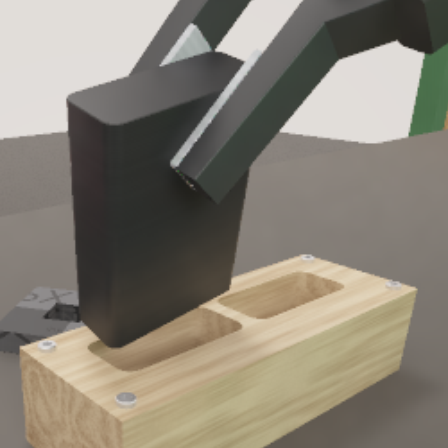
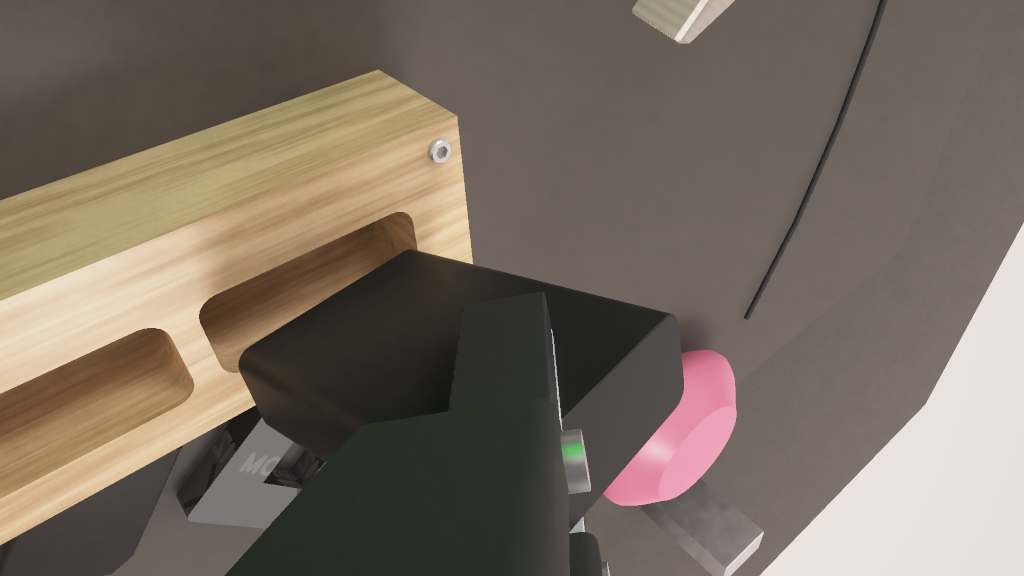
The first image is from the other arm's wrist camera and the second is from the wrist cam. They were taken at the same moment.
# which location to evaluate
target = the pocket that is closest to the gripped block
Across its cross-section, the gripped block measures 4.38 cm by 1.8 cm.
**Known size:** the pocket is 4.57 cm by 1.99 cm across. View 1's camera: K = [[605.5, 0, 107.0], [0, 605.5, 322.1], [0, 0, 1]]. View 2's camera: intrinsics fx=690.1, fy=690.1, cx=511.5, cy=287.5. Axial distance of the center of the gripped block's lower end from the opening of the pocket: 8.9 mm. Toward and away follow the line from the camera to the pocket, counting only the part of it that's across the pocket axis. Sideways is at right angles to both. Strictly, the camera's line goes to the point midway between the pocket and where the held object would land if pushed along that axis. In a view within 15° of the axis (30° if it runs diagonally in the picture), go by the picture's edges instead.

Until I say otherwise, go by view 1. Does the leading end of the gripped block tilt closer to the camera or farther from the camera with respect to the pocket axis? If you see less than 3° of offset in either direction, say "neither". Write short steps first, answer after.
If it were straight, the gripped block would be seen about 67° from end-on
It's seen about 49° from end-on
Its rear end leans 67 - 49 = 18° closer to the camera, so its leading end points farther from the camera
So: Farther
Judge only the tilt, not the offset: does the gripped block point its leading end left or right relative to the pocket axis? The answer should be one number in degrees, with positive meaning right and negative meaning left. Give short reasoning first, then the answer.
Leading end at [156, 301]
50 mm back along its center line: [166, 135]
If it were straight, that would be at [162, 115]
The difference has a component of 4.9 px right
At about 4.24 px/mm, that's 4.9 / 4.24 = 1.2 mm
Its rear end leans asin(1.2 / 50) = 1° that way, so its leading end points left
So: -1
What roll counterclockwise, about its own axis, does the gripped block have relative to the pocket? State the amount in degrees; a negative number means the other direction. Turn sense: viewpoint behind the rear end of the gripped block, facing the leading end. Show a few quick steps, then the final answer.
Across its leading end, its midline runs from [93, 333] to [213, 272]
Matched to the pocket, that would run from [94, 334] to [212, 271]
So it's rolled about 2° clockwise
So: -2
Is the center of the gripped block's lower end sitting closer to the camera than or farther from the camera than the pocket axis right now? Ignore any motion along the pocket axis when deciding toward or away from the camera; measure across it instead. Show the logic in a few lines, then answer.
View 1: leading end at [156, 301], pocket at [167, 335]
View 2: leading end at [347, 332], pocket at [321, 290]
Let g be the gap along the axis, d the offset away from view 1's camera, and s the offset to the right in view 1
s ≈ -3.5 mm
In view 1 it looks 9.7 mm out along the axis: 0.9 g + 0.44 d + 0.01 s = 9.7
In view 2 it looks -1.9 mm across the axis (right is positive): -0.89 d - 0.46 s = -1.9
Solving: g = 8.9 mm, d = 3.9 mm
So: Farther
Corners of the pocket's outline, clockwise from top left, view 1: [81, 346], [200, 304], [249, 326], [127, 375]
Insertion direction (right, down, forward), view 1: [0.01, 0.90, 0.43]
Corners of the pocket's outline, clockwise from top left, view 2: [191, 305], [410, 205], [422, 278], [227, 380]
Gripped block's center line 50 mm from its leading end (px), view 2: [540, 411]
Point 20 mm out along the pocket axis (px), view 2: [371, 344]
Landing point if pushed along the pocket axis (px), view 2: [326, 309]
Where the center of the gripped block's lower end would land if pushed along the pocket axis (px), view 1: [155, 329]
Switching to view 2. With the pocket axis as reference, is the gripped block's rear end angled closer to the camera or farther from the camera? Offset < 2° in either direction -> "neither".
Closer
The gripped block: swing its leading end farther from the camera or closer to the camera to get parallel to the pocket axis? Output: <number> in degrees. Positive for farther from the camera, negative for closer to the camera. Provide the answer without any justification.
-10
